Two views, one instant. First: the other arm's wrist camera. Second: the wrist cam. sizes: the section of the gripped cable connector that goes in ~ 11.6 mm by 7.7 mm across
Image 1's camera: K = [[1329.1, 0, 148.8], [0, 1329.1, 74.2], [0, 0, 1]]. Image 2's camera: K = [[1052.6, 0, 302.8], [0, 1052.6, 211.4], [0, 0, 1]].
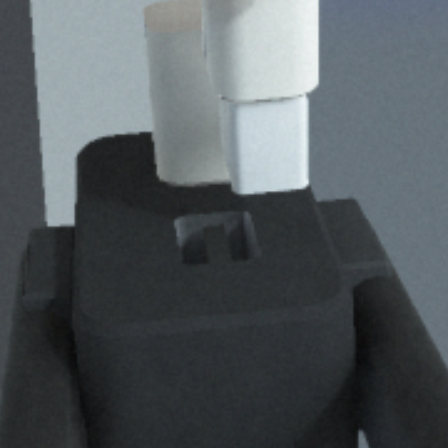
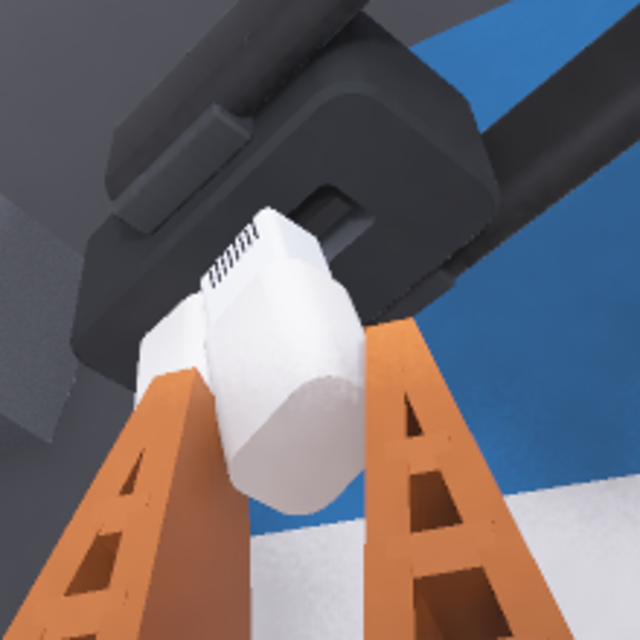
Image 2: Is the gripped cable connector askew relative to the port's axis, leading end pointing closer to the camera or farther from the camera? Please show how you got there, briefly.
Leading end at [259, 262]
20 mm back along its center line: [293, 377]
If it were straight, that would be at [263, 405]
The difference has a component of 22.2 px closer to the camera
At about 7.8 px/mm, that's 22.2 / 7.8 = 2.8 mm
Its back end leans asin(2.8 / 20) = 8° that way, so its leading end points farther from the camera
Final answer: farther

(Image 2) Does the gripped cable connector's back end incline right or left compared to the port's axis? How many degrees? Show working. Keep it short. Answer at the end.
Leading end at [259, 262]
20 mm back along its center line: [293, 377]
If it were straight, that would be at [263, 405]
The difference has a component of 31.3 px right
At about 11.25 px/mm, that's 31.3 / 11.25 = 2.8 mm
Its back end leans asin(2.8 / 20) = 8° that way, so its leading end points left
Final answer: right, 8°

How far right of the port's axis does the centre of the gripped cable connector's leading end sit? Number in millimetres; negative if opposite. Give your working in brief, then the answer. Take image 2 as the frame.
Leading end at [259, 262], port at [315, 232]
Gap along the axis ≈ 6.4 mm
Pushed straight in, it lands at [257, 224]
Its miss has a component of 57.3 px left
Scale that way ≈ 9.09 px/mm
Offset = 57.3 / 9.09 = 6.3 mm
Final answer: -6.3

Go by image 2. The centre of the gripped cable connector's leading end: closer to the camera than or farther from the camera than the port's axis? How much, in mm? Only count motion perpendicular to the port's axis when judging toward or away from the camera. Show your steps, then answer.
Image 2: leading end at [259, 262], port at [315, 232]
Image 1: leading end at [263, 162], port at [216, 236]
Let g be the gap along the axis, d the offset away from image 2's camera, and s the offset to the right in image 2
s ≈ -6.3 mm
In image 2 it looks 2.5 mm out along the axis: 0.62 g + 0.78 d + 0.03 s = 2.5
In image 1 it looks 7.3 mm out along the axis: 0.91 g + 0.28 d - 0.32 s = 7.3
Solving: g = 6.3 mm, d = -1.5 mm
Final answer: closer, 1.5 mm

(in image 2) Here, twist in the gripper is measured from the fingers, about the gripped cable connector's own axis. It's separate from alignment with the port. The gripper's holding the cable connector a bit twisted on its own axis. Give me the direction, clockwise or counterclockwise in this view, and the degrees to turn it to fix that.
Clockwise, 31°

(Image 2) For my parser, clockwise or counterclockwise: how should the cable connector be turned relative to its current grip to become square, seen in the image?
clockwise
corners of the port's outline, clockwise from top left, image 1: [174, 216], [248, 209], [262, 258], [181, 266]
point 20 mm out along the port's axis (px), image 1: [202, 51]
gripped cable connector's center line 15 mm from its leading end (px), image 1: [258, 34]
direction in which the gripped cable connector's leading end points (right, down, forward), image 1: [0.07, 0.87, 0.49]
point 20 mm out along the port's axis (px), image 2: [329, 362]
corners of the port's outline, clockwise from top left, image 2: [253, 246], [326, 179], [379, 218], [306, 281]
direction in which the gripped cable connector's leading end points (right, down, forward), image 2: [-0.19, -0.47, 0.86]
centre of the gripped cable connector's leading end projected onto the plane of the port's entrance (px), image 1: [266, 218]

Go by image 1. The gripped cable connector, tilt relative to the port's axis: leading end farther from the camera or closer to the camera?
farther
